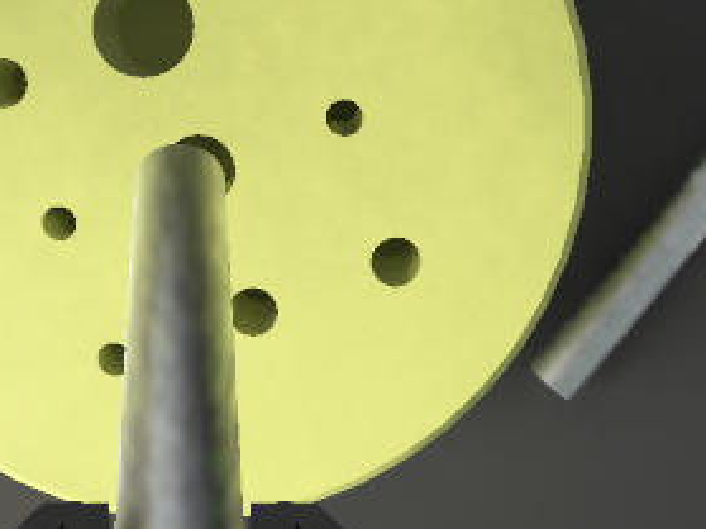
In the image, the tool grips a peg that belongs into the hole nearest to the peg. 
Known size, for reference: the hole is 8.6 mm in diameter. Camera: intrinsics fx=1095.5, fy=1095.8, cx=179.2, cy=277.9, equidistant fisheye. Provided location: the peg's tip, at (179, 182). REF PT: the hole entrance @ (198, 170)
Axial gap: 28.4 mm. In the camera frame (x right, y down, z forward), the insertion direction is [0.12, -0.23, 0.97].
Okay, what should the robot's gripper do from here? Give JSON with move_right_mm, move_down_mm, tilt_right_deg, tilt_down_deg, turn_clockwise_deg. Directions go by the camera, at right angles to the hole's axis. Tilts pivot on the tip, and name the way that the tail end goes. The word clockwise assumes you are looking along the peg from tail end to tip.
{"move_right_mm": -1.1, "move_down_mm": 2.9, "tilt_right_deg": -6, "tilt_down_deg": -26, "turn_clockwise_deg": 0}
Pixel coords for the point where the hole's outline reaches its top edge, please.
(198, 134)
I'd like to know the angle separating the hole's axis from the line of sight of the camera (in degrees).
10°
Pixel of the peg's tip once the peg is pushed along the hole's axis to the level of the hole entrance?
(208, 146)
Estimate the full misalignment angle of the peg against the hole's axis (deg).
26°
